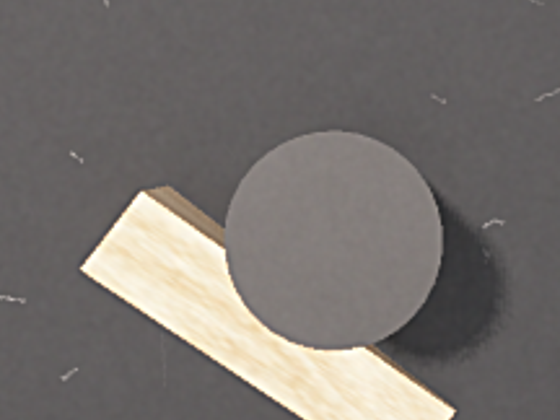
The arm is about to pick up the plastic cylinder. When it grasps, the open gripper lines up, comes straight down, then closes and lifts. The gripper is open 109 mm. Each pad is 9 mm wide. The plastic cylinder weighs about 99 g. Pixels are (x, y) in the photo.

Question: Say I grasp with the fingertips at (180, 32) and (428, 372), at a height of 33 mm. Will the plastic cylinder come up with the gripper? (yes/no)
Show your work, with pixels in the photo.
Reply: Way in: clear.
The fingers overlap it by 44 mm from their tips.
Width at the pads: 41 mm
Once gripped, the pads press on it about 5° from head-on.
Weight: about 99 g
Center of mass: (342, 218), 6 mm horizontally from the middle of where it's gripped
The pads can hold that.
Answer: yes
